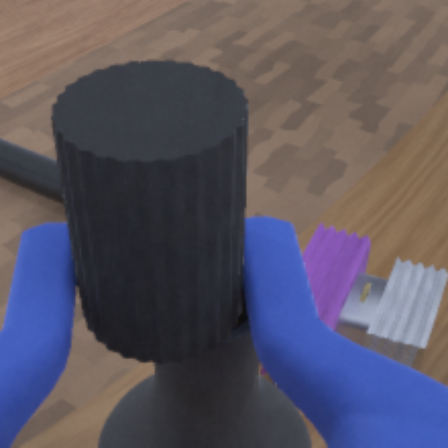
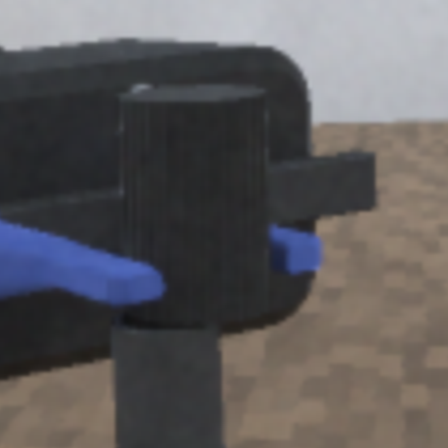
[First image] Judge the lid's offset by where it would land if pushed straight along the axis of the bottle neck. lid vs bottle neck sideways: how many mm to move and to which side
5.8 mm, right
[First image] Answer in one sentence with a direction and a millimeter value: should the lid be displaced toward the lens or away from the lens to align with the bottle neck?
It should be displaced 0.9 mm away from the lens.
